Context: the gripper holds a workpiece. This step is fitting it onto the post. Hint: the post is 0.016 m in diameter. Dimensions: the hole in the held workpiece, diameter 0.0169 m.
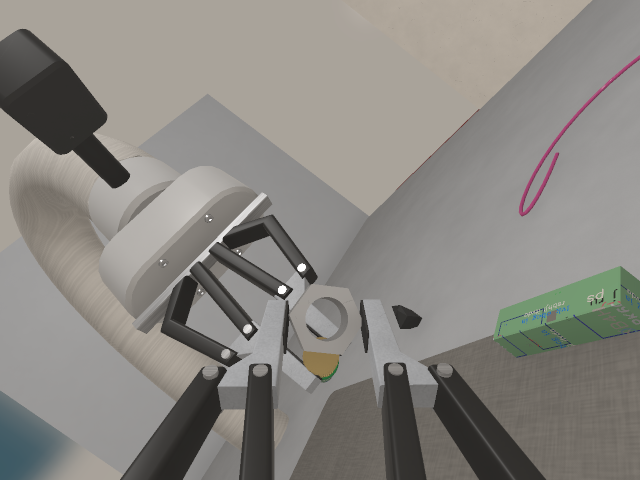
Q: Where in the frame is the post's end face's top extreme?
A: (320, 337)
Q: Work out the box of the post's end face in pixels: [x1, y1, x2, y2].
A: [303, 337, 338, 373]
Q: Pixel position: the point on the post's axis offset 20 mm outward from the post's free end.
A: (320, 351)
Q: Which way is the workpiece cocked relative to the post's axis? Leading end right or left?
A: Left
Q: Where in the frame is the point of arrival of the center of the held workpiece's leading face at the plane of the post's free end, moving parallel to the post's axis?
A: (321, 320)
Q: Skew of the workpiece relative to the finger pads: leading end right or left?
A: Left
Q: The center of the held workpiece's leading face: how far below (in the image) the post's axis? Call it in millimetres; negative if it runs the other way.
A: -14.6
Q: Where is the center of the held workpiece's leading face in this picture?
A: (321, 318)
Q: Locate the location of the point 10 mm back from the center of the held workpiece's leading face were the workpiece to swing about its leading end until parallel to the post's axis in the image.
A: (321, 314)
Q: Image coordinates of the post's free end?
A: (320, 355)
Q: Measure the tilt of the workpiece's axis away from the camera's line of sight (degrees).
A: 9 deg
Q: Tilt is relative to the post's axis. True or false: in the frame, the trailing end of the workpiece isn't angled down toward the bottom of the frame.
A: False
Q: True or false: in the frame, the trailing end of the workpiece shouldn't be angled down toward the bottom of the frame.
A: True
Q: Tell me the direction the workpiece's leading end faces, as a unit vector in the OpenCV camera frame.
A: [-0.15, 0.20, 0.97]
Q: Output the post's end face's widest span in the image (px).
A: 36 px
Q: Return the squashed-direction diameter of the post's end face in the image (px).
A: 34 px
